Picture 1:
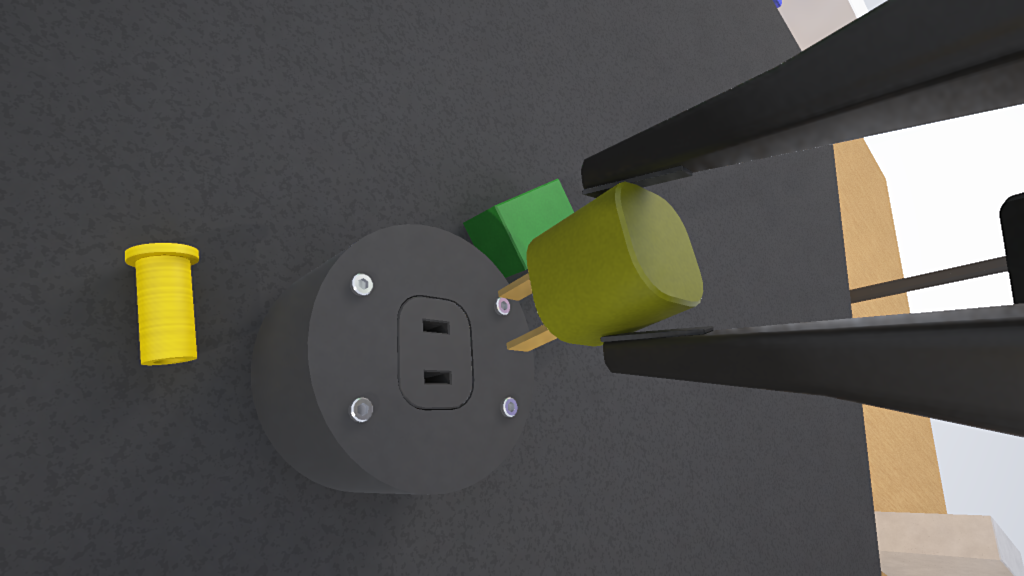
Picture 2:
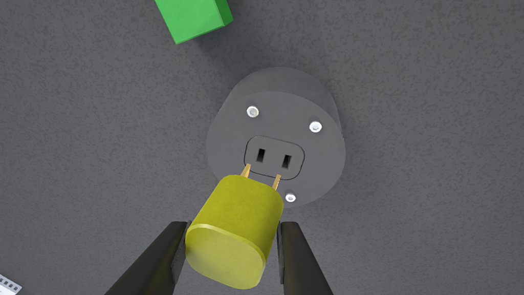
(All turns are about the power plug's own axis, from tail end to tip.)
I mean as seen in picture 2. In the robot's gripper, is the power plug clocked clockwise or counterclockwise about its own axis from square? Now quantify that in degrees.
clockwise, 12°
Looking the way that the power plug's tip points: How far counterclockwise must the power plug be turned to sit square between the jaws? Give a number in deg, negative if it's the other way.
+12
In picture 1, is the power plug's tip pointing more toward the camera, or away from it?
away
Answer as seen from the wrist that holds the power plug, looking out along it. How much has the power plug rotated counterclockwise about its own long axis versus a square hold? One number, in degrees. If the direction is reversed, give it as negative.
-12
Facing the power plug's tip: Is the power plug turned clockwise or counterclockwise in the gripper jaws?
counterclockwise
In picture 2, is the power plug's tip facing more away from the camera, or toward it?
away
